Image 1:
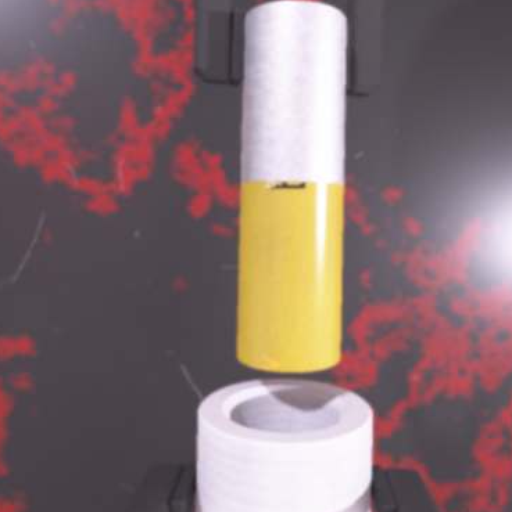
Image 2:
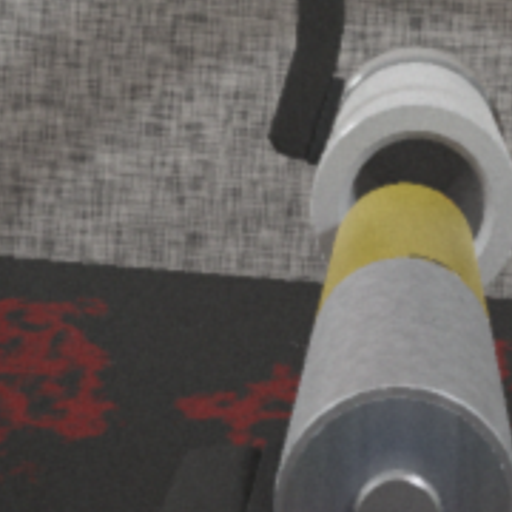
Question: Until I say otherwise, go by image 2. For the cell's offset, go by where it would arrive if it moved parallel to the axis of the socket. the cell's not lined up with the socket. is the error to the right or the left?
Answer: to the left

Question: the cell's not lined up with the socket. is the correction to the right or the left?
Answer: to the right

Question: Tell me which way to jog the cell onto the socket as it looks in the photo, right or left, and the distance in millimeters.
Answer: Right, 1.8 millimeters

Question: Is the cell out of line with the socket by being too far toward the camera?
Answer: No
